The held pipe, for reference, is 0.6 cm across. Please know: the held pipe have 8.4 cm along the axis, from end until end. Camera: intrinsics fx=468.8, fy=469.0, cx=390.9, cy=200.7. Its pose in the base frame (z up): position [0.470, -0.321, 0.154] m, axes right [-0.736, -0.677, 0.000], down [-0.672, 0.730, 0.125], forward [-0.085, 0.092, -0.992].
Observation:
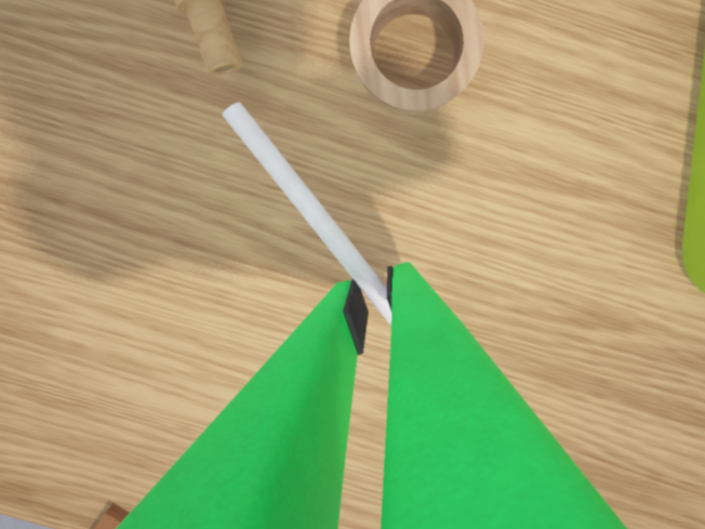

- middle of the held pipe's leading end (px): [231, 109]
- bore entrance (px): [225, 69]
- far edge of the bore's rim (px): [226, 72]
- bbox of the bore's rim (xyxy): [214, 65, 236, 73]
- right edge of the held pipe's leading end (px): [240, 103]
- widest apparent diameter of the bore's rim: 22 px
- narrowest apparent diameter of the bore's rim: 5 px
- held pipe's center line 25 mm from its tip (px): [287, 179]
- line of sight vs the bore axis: 77°
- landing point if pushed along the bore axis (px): [216, 65]
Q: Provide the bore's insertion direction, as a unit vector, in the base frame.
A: [0.87, -0.50, 0.00]
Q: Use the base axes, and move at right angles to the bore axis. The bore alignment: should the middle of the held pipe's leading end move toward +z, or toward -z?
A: -z
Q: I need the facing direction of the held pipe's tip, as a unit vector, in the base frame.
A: [0.99, -0.17, -0.02]
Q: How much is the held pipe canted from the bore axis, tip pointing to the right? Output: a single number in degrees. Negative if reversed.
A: -19
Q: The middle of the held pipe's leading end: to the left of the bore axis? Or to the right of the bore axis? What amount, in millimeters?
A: 2.2 mm left
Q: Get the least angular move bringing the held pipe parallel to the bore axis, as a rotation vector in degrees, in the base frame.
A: [0, -1, -20]
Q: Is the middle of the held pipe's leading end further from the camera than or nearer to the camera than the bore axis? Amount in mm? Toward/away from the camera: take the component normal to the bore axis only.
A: 7.1 mm nearer
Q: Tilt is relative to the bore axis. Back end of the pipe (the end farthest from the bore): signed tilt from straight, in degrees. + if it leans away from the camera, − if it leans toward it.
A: -7°
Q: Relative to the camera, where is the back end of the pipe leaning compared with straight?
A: Toward the camera
